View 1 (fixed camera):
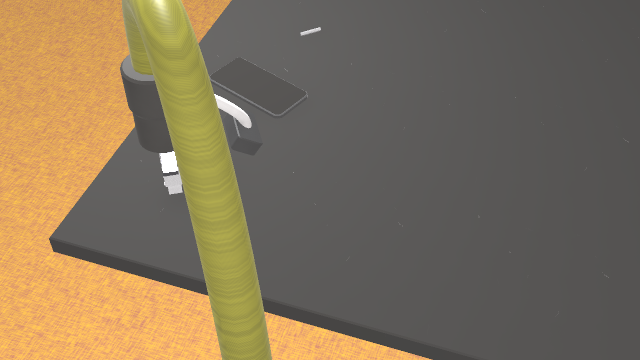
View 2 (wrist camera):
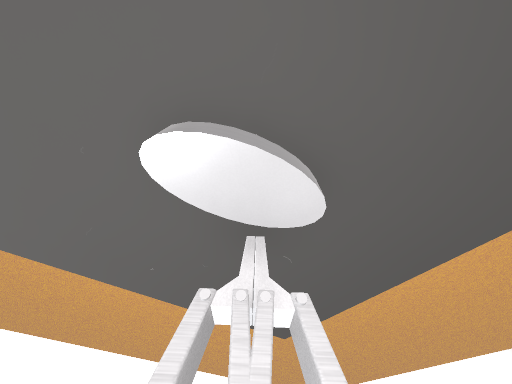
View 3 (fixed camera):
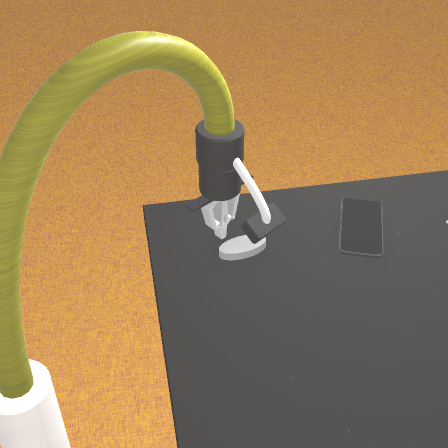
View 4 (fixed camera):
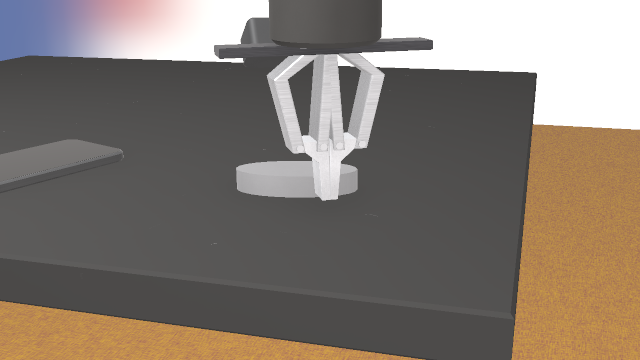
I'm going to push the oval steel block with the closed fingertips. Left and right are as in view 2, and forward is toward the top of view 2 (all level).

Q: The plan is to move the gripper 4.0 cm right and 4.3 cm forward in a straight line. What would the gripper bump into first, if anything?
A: The oval steel block
